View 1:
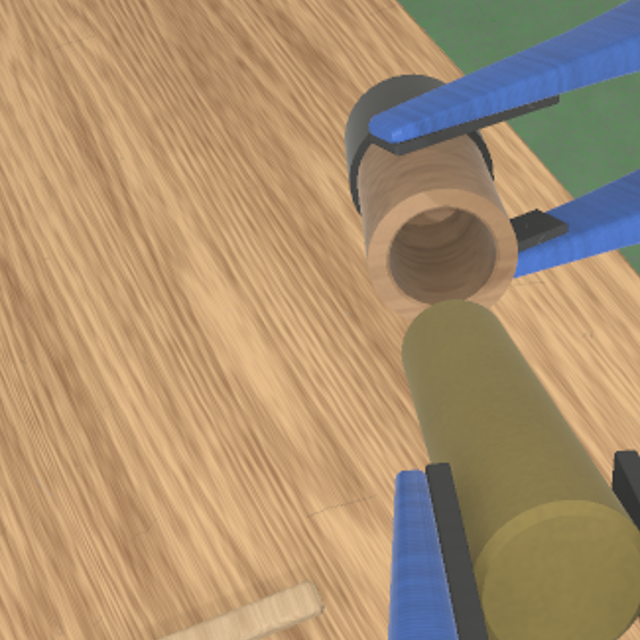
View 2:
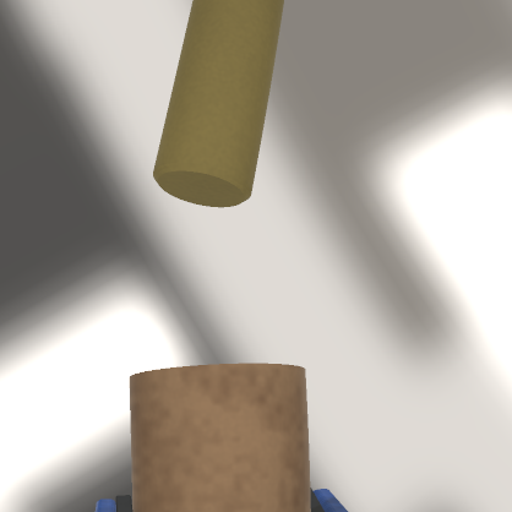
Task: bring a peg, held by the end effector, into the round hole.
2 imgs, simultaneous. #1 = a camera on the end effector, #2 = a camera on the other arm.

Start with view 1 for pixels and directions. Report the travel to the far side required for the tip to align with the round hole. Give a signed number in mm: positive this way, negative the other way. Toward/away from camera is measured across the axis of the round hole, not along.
0
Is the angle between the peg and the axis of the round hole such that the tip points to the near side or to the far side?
Far side
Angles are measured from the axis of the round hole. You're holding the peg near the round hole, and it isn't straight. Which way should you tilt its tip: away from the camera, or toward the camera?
toward
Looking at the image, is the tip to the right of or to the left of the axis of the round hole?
Left
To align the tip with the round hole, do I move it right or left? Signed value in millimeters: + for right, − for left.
2
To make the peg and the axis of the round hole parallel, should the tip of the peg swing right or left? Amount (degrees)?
Right, 3°
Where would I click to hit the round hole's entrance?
(443, 258)
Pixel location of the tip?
(454, 350)
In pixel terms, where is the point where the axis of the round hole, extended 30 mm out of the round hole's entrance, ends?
(468, 353)
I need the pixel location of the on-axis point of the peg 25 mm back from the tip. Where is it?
(480, 406)
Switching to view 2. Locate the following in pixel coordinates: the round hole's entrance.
(217, 374)
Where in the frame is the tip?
(200, 190)
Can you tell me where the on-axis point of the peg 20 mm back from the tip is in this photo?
(224, 76)
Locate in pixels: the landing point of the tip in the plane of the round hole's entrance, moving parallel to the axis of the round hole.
(211, 376)
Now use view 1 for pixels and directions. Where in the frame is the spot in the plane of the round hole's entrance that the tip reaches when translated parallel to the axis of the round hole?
(433, 263)
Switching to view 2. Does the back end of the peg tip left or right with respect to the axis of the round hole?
Right
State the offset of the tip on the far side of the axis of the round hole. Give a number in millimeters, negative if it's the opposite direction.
2
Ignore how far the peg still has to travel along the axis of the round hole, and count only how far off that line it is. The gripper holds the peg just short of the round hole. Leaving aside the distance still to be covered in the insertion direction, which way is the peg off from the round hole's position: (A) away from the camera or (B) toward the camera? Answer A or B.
A
